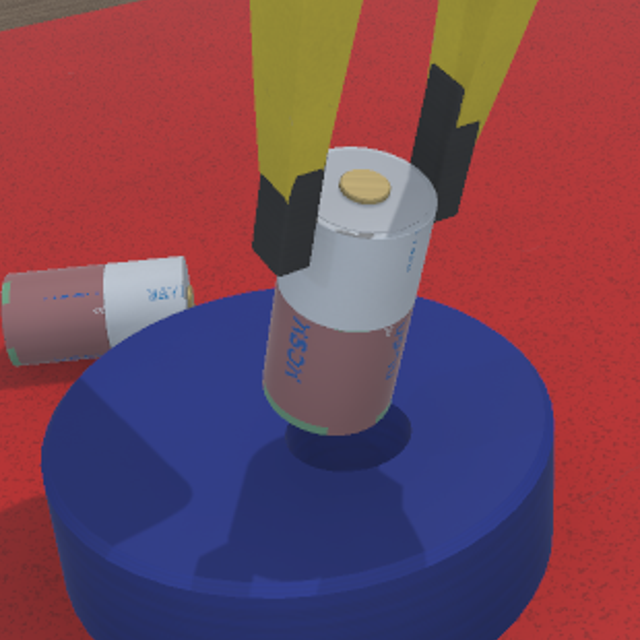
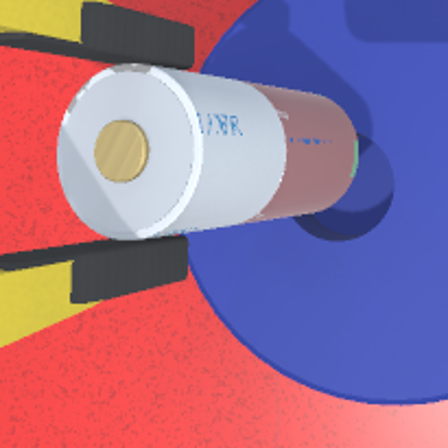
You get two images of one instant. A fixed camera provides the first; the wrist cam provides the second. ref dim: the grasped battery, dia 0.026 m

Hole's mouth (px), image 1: (348, 431)
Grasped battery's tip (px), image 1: (327, 386)
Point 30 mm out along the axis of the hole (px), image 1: (338, 309)
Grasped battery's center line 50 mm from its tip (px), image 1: (364, 189)
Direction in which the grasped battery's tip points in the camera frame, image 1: [-0.12, 0.77, 0.62]
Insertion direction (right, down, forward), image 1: [0.08, 0.89, 0.44]
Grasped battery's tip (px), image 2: (304, 153)
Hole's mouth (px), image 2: (338, 185)
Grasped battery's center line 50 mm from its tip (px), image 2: (125, 151)
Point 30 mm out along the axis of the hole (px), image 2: (308, 185)
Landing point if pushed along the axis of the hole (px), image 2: (321, 156)
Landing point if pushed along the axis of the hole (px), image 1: (333, 454)
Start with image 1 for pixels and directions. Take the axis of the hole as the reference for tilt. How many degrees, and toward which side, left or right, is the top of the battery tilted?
11 degrees, right
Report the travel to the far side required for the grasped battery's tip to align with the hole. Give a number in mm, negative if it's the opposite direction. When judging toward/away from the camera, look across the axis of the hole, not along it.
7
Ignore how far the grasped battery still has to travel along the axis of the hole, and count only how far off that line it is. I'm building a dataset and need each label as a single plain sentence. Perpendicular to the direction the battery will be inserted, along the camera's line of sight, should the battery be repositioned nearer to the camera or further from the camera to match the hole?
It should be repositioned further from the camera.
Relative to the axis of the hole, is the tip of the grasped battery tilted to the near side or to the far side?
Far side
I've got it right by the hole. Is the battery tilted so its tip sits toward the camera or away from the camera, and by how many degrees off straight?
Tip away from the camera, 13°
